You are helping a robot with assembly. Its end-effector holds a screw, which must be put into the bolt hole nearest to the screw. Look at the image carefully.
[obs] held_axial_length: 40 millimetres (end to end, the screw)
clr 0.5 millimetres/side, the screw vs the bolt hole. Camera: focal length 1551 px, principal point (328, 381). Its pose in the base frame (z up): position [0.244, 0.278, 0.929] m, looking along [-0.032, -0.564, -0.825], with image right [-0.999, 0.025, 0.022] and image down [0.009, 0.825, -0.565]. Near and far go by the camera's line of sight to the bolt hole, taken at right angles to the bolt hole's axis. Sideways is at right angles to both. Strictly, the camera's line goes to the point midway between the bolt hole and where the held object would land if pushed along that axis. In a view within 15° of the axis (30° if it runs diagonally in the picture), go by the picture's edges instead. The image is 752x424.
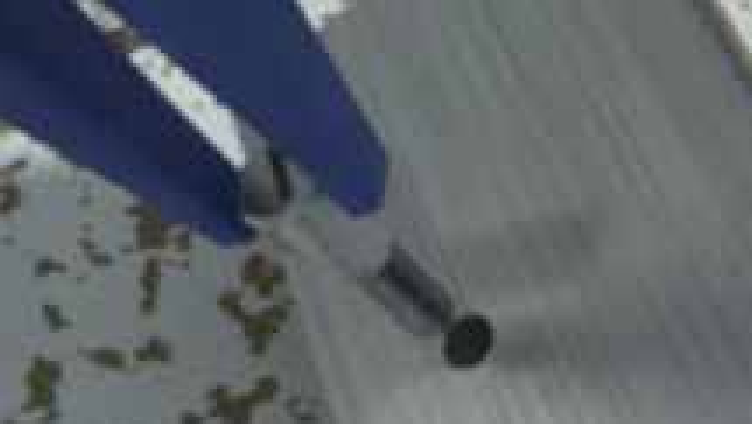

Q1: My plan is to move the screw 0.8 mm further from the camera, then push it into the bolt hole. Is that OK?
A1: No. Tilt the screw's tail end 9.1° toward the bottom of the picture, pivoting on its tip. Then make that move, and guide it straight in.
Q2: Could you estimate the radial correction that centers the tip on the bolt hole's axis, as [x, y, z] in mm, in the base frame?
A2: [0.7, -0.2, -0.5]
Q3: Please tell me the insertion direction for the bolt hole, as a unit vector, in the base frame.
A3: [-0.63, -0.16, -0.76]
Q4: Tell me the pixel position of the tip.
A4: (434, 318)
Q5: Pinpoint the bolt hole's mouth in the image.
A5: (467, 341)
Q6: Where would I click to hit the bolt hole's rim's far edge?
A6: (447, 330)
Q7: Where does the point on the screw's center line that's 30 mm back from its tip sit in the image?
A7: (321, 211)
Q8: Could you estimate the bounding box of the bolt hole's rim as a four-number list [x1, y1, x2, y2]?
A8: [442, 313, 493, 370]
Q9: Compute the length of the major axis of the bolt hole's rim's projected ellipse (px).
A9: 60 px
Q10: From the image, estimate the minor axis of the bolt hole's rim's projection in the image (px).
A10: 47 px
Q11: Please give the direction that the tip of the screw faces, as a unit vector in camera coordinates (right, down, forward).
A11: [0.54, 0.44, 0.72]
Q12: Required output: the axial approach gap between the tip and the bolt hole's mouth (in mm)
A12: 10.3 mm
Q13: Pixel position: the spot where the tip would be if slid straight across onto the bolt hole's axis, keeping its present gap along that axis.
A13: (429, 319)
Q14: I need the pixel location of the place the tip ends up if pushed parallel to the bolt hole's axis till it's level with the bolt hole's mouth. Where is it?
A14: (473, 340)
